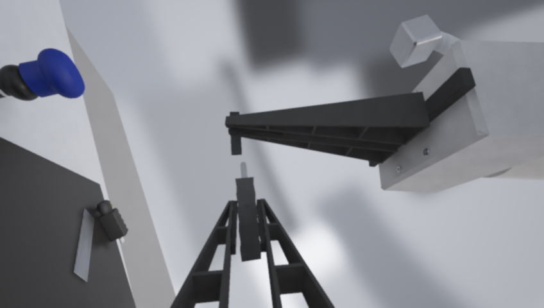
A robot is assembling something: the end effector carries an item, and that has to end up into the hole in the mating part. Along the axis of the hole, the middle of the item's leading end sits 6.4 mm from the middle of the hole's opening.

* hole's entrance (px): (236, 154)
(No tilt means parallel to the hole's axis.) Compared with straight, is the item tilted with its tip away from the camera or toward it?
It's tilted with its tip away from the camera.
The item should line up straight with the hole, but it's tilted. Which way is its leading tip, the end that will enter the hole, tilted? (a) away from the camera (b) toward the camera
a
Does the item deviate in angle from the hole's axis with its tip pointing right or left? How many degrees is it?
left, 1 degree
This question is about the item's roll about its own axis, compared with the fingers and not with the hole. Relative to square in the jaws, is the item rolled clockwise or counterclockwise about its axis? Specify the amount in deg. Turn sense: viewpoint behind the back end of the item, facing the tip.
Can't tell exactly from this view: probably between 27 degrees clockwise and 49 degrees counterclockwise. A closer look or another angle would help.
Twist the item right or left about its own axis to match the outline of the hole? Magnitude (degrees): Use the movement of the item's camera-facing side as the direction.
Can't tell exactly from this view: probably between 23 degrees left and 54 degrees right. I'd look again from closer, or from another side.
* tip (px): (243, 162)
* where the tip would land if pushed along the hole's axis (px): (242, 153)
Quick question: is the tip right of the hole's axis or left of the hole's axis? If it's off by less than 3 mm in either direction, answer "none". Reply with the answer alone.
right
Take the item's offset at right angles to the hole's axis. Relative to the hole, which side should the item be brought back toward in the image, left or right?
Left
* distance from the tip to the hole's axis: 4.2 mm
